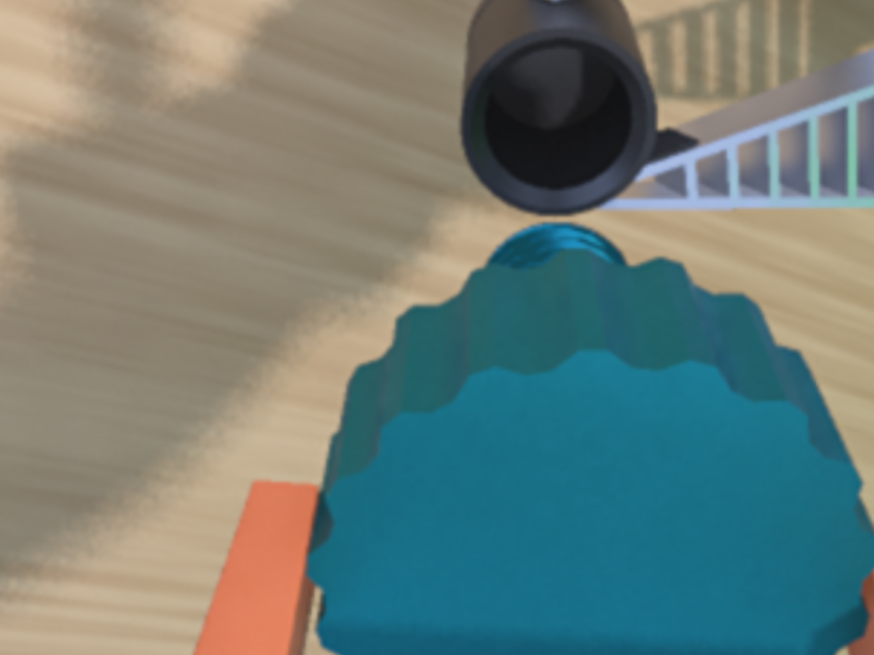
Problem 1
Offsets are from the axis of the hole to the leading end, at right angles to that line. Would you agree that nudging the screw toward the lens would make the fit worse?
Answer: No
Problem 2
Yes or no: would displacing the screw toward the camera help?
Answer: Yes
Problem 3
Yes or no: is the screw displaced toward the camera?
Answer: No
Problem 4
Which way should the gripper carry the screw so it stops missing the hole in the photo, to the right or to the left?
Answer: It should carry it to the right.
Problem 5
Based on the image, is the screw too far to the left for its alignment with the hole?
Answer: Yes
